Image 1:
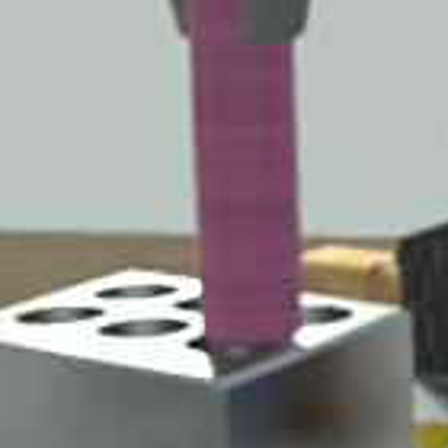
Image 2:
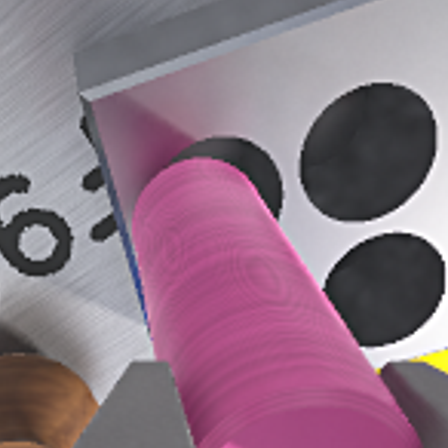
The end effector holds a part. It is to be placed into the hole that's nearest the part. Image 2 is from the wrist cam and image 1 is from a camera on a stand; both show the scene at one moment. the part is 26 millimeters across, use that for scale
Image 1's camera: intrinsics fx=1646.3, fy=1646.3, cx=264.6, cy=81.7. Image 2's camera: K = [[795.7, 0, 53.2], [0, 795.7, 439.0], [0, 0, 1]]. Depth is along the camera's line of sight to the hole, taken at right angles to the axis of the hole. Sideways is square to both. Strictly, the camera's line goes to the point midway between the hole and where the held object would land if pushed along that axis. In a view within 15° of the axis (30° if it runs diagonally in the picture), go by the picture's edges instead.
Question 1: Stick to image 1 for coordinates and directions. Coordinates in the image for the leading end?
[252, 334]

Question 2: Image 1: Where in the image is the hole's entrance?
[233, 341]

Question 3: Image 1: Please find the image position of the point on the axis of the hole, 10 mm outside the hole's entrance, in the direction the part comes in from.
[231, 302]

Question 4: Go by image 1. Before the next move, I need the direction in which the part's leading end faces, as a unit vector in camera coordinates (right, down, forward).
[0.03, 0.99, 0.12]

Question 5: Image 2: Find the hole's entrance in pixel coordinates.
[217, 204]

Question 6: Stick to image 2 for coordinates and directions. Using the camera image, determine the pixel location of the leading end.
[195, 221]

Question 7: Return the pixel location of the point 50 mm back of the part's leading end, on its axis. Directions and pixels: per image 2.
[236, 325]

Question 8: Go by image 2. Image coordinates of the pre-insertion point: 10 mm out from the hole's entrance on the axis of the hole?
[225, 219]

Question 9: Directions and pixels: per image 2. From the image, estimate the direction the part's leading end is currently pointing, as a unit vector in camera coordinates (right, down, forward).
[0.02, -0.55, 0.84]

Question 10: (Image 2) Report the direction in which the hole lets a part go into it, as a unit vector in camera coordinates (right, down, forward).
[0.00, -0.55, 0.84]

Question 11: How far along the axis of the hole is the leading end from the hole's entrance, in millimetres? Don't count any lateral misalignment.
2.2 mm

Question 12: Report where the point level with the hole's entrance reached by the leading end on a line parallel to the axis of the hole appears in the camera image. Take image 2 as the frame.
[193, 217]

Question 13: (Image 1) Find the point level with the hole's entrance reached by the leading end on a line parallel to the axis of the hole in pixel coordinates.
[252, 342]

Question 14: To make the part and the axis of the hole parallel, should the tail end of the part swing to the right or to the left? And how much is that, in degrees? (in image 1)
left, 1°

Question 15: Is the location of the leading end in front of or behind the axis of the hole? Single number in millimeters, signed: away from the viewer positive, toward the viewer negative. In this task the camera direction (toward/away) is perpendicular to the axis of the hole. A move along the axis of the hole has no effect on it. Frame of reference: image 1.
-2.4

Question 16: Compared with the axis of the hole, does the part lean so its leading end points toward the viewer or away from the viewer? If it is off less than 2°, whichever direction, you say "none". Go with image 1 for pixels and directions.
none

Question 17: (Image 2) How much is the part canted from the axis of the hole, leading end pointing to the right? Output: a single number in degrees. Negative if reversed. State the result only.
1

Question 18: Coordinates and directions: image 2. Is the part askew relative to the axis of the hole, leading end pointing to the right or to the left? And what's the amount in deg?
right, 1°
